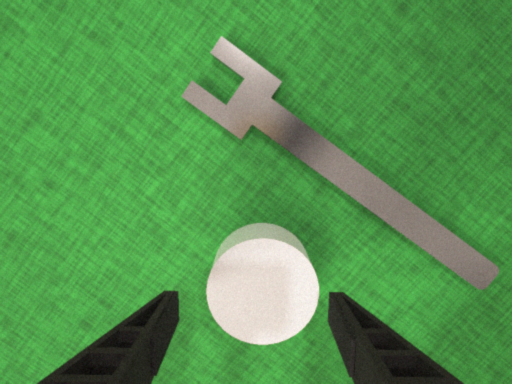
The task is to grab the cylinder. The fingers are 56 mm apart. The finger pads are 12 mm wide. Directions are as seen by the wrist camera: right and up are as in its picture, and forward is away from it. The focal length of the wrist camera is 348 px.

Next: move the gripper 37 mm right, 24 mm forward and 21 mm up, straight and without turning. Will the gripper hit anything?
Yes.

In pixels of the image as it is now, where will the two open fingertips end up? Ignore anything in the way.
(275, 240) and (401, 241)

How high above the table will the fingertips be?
21 mm

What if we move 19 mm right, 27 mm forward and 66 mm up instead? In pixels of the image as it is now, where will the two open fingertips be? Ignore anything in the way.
(235, 139) and (358, 140)

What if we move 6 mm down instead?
(180, 322) and (329, 323)

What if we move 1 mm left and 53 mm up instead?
(176, 165) and (325, 166)

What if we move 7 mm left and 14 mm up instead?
(159, 269) and (308, 270)

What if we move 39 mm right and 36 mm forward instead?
(277, 281) and (394, 282)

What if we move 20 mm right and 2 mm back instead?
(231, 307) and (382, 308)

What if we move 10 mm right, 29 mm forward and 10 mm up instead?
(215, 262) and (336, 263)
